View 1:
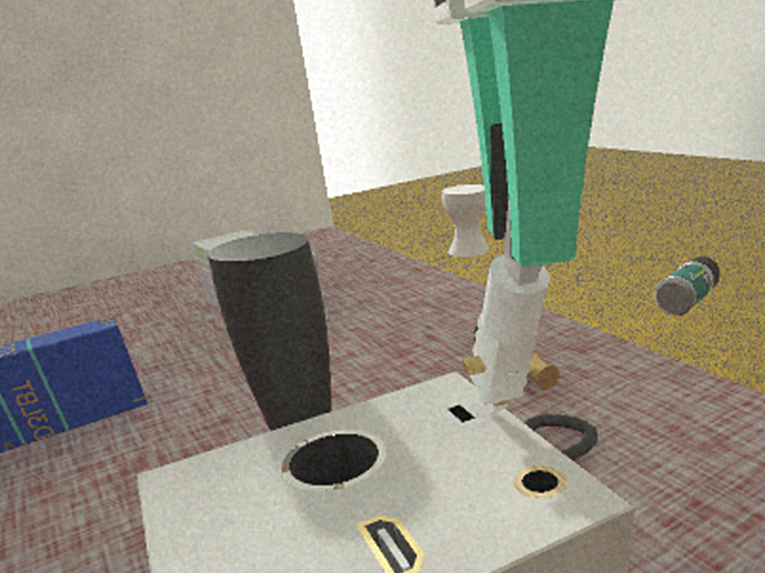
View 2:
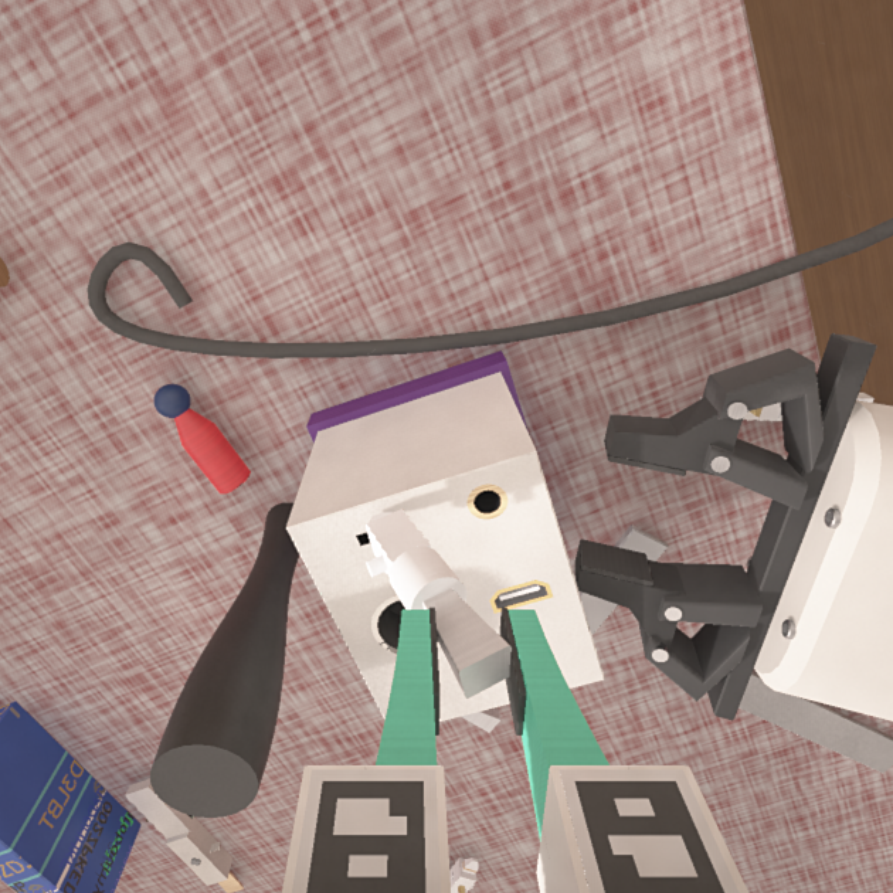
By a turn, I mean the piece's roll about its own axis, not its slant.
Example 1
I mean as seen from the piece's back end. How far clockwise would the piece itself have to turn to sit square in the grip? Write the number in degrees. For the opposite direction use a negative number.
14

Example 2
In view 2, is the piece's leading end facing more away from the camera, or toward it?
away

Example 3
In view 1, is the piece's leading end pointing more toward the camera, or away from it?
away
